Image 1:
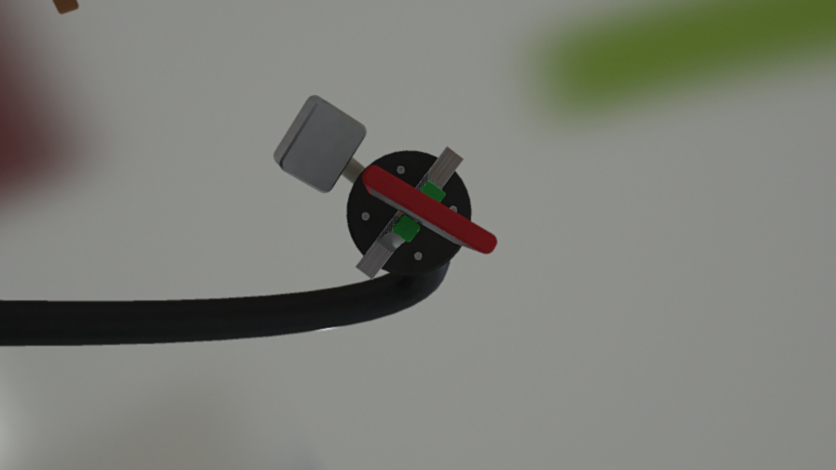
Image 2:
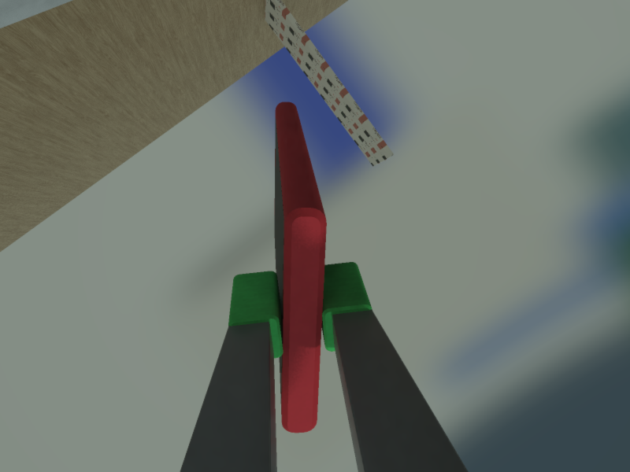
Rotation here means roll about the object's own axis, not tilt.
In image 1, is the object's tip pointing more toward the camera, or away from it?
Toward
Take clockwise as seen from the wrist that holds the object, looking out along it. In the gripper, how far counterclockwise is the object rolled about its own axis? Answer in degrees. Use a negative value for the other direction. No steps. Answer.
-7
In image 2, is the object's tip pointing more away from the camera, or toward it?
Away
